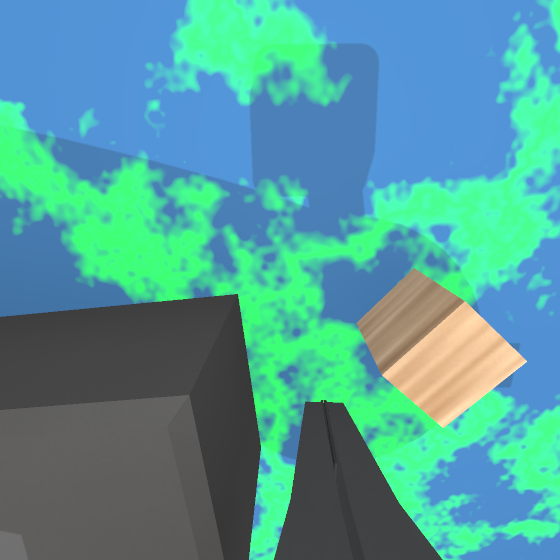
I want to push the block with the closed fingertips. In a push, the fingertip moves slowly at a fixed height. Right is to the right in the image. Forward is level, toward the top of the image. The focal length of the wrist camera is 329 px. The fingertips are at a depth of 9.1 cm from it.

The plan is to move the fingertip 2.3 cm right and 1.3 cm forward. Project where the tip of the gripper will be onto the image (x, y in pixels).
[413, 377]

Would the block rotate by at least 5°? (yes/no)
yes

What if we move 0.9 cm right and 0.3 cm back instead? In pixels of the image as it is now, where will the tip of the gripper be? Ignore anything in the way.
[356, 427]

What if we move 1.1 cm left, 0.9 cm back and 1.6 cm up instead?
[283, 495]

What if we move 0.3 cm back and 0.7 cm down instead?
[320, 410]
